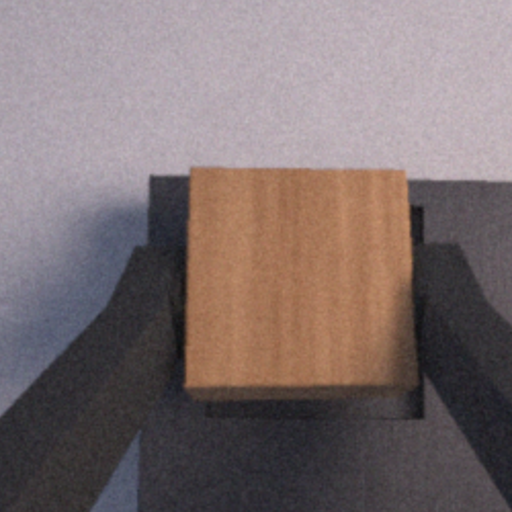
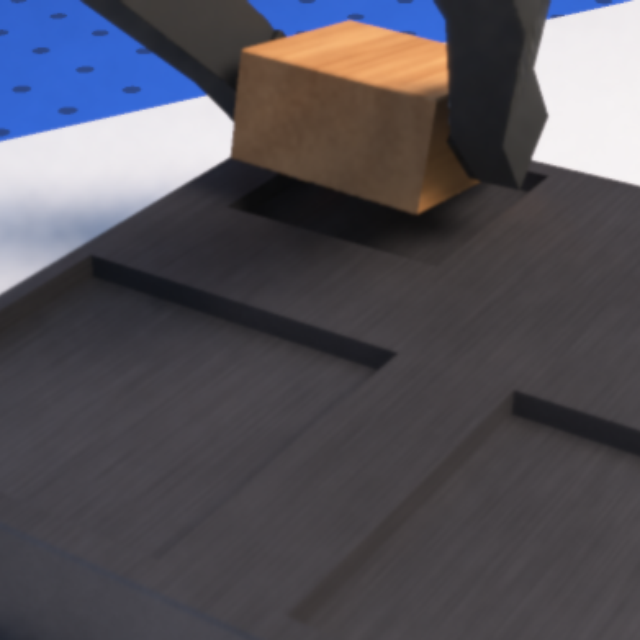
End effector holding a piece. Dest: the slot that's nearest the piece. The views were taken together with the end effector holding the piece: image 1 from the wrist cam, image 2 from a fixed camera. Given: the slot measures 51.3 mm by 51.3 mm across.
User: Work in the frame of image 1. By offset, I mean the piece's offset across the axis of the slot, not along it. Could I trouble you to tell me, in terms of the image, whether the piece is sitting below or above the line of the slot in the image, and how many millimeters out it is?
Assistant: Above, 1.6 mm

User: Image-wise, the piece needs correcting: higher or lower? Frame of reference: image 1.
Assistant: Lower

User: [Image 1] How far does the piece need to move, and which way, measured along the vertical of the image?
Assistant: 1.6 mm toward the bottom

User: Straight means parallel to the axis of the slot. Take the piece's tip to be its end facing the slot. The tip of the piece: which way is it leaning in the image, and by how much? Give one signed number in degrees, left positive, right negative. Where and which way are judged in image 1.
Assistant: 3°

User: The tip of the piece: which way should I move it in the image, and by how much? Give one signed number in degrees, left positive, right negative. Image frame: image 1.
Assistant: -3°

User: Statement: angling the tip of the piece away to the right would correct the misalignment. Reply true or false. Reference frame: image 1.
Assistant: true

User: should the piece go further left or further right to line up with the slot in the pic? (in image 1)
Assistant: further right

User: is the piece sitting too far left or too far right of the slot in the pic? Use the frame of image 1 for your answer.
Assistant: too far left

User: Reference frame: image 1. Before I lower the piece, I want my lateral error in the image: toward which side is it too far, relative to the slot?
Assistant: The left.

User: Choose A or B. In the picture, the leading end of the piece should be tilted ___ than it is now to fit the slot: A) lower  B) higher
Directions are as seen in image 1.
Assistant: B

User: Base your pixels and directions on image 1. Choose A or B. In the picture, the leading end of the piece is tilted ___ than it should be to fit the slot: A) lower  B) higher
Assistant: A

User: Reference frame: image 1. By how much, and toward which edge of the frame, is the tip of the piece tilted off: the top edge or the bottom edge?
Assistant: 9° toward the bottom edge
